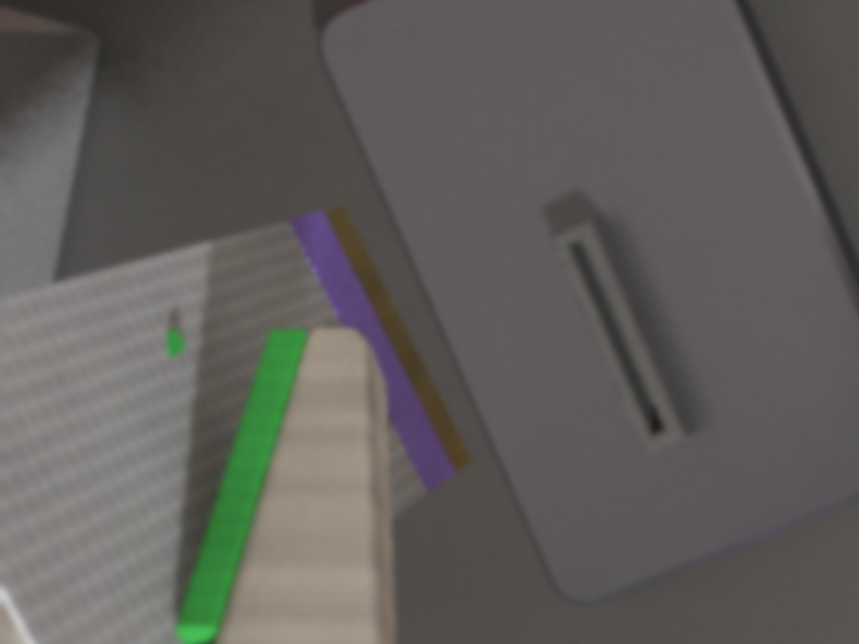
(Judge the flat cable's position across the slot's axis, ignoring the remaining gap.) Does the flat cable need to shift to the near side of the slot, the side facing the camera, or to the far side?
far
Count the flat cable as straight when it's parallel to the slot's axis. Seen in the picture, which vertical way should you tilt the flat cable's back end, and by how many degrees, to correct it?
Up, 4°
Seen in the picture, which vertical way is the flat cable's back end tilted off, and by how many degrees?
Down, 4°
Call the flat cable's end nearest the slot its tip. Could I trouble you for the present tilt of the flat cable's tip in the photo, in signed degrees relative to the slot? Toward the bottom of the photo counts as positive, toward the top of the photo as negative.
-4°
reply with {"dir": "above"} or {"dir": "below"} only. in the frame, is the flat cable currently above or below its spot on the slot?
{"dir": "above"}
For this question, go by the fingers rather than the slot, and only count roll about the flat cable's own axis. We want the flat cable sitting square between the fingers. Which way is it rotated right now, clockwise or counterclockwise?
Right now it's rotated counterclockwise, by 24°.
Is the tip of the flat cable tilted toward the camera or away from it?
away
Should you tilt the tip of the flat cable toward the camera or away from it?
toward
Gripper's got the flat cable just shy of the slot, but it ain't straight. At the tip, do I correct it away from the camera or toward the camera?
Toward
